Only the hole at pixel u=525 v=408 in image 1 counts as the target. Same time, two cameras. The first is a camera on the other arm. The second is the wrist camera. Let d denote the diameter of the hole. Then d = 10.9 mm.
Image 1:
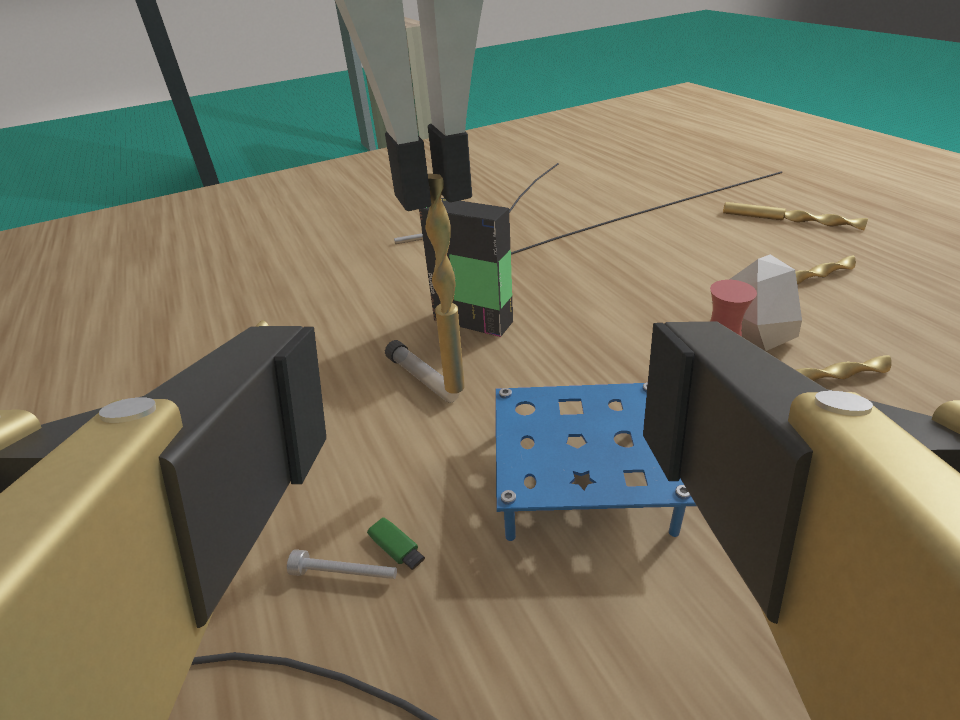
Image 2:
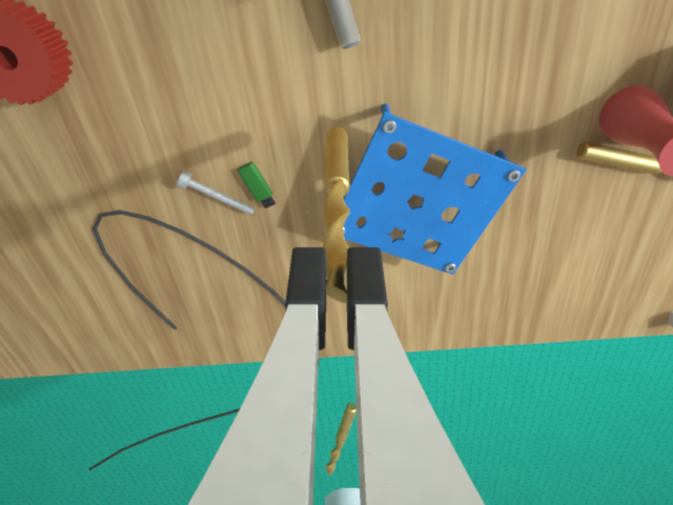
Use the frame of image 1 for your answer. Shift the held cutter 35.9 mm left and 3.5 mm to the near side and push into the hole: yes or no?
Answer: No. That move goes the wrong way. Swing the held cutter's rear end 3° to the far side, pivoting on its leading end. Move the held cutter 35.9 mm right and 3.5 mm to the near side. Then push it straight in.
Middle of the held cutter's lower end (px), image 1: [454, 388]
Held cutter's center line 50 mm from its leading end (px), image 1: [446, 309]
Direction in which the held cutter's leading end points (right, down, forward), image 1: [0.05, 0.76, 0.65]
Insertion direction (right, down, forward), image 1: [0.06, 0.79, 0.61]
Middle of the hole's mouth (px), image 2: [397, 151]
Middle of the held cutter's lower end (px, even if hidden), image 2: [336, 135]
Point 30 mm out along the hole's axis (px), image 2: [403, 176]
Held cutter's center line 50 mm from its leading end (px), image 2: [337, 187]
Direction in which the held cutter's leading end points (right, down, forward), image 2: [0.00, -0.63, 0.78]
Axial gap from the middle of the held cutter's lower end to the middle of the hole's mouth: 14.3 mm
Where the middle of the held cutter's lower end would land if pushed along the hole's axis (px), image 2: [336, 125]
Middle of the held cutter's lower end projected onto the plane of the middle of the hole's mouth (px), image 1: [457, 408]
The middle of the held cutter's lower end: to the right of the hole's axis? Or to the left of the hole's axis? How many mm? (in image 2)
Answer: Left, 29.9 mm
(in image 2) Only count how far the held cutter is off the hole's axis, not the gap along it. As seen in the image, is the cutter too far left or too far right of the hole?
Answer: Too far left
